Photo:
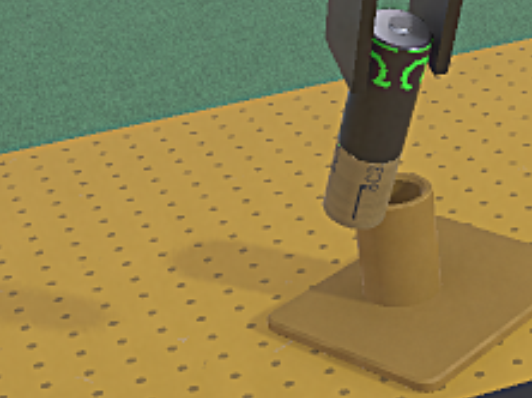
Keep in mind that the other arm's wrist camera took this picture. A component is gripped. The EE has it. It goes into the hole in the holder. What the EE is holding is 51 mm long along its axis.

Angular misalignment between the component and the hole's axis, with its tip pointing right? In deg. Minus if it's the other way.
-16
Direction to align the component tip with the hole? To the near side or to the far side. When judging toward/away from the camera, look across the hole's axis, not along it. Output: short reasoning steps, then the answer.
Tip at [353, 209], hole at [391, 189]
Gap along the axis ≈ 13.1 mm
Pushed straight in, it lands at [360, 259]
Its miss has a component of 65.5 px to the near side
Scale that way ≈ 1.86 px/mm
Offset = 65.5 / 1.86 = 35.2 mm
Answer: far side
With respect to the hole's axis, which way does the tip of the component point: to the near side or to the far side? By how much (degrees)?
16 degrees to the far side
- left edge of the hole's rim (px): [361, 192]
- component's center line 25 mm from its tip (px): [375, 123]
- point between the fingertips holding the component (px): [386, 58]
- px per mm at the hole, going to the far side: 1.7
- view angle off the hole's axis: 64 degrees
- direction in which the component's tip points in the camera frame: [-0.29, 0.70, 0.65]
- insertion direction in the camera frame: [0.03, 0.87, 0.50]
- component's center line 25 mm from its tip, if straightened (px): [340, 106]
